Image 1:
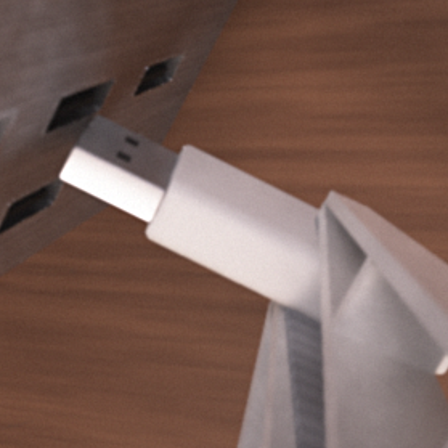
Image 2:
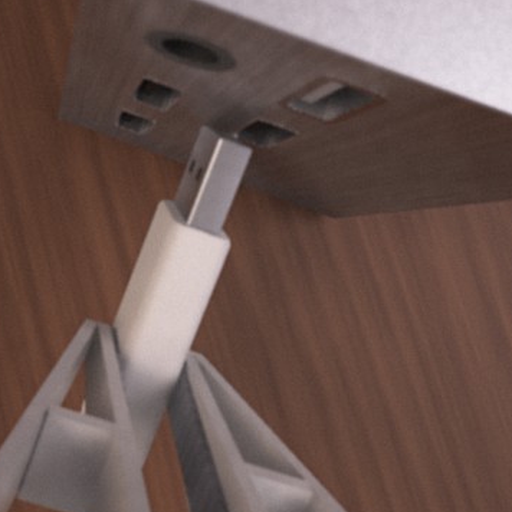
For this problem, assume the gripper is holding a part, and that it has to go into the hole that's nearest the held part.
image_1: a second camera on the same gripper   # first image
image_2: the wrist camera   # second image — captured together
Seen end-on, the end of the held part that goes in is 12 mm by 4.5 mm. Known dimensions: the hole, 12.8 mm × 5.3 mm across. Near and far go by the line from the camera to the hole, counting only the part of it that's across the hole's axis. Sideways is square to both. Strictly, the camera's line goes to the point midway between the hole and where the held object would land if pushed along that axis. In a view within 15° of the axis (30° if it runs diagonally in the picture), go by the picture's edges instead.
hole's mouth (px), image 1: (81, 104)
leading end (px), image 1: (78, 143)
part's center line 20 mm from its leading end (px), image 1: (223, 215)
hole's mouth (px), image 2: (263, 134)
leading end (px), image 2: (226, 135)
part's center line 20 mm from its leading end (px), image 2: (173, 272)
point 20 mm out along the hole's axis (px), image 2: (217, 278)
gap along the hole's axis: 1.9 mm
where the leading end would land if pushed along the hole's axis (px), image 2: (230, 122)
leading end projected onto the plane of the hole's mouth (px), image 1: (66, 135)
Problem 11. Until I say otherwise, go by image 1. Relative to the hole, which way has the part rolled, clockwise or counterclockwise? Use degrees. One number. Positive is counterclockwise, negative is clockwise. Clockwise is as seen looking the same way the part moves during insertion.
-4
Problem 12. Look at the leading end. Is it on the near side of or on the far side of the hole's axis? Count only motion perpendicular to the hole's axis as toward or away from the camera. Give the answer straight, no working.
far side
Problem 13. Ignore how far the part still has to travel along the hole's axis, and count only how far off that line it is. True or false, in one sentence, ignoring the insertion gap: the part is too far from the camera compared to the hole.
True, it is too far from the camera.
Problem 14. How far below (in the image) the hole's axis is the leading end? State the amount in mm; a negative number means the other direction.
4.0
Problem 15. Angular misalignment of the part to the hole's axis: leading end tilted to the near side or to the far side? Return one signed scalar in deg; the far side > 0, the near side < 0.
-15
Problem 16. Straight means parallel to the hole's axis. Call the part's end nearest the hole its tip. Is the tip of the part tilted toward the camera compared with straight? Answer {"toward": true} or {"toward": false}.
{"toward": true}
